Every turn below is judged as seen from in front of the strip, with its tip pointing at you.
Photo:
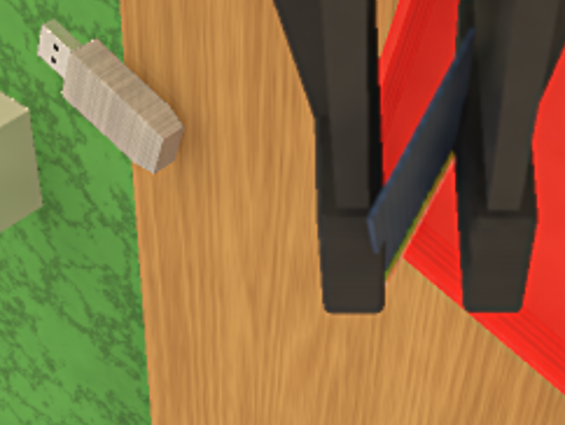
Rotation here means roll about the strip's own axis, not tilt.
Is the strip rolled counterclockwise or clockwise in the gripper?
Counterclockwise
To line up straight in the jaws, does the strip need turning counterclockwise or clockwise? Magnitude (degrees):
Clockwise, 30°
